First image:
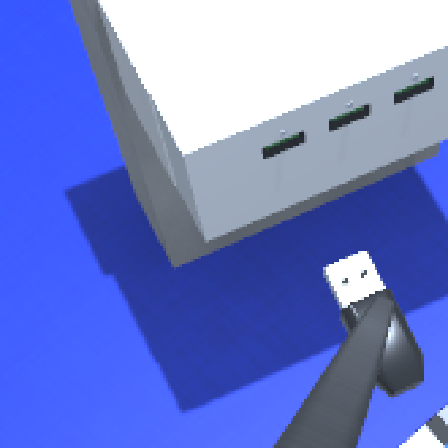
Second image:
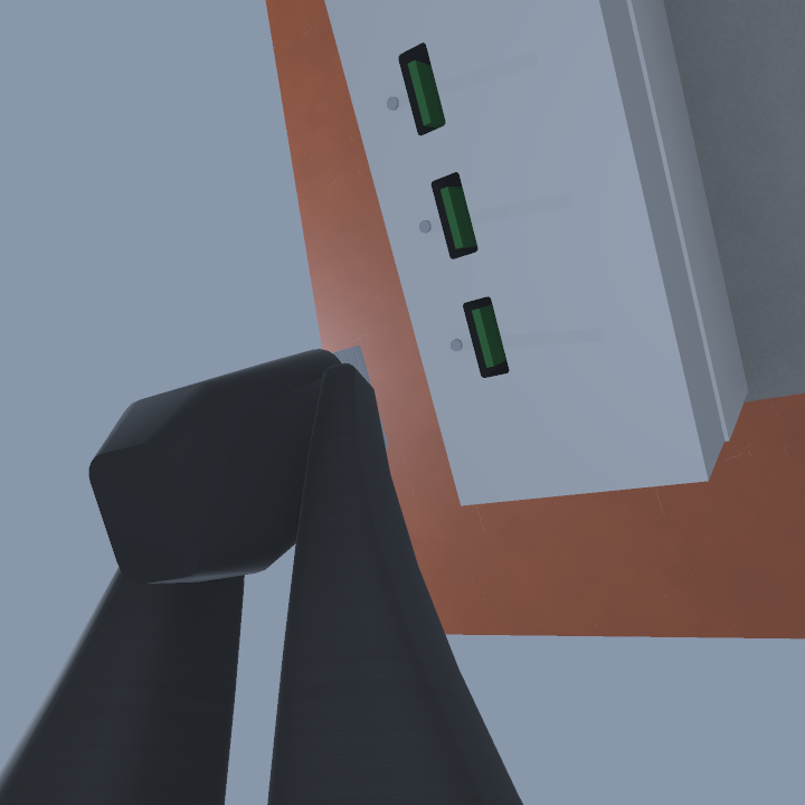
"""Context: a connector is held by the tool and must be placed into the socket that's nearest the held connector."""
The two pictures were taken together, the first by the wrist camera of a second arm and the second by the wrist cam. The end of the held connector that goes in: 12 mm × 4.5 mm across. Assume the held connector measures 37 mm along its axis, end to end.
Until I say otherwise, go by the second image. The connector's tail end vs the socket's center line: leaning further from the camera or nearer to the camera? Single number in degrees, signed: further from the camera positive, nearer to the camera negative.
-12
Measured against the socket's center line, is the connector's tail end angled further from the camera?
no
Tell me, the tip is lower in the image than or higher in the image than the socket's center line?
lower
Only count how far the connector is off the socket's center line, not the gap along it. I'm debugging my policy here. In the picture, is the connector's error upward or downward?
Downward
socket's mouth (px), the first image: (283, 145)
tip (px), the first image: (344, 261)
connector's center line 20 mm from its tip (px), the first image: (377, 329)
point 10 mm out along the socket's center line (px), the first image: (299, 173)
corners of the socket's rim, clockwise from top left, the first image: (261, 148), (304, 130), (305, 142), (263, 160)
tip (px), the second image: (357, 400)
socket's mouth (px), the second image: (485, 337)
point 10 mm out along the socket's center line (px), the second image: (459, 348)
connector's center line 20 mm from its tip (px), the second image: (273, 445)
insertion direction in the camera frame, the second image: [0.49, -0.23, 0.84]
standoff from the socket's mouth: 3.92 cm
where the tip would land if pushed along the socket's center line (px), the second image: (492, 343)
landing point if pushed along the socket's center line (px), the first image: (280, 148)
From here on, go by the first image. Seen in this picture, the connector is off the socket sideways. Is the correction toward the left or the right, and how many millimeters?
Toward the right, 1.3 mm
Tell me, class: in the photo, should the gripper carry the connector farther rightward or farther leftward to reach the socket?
It should carry it farther rightward.
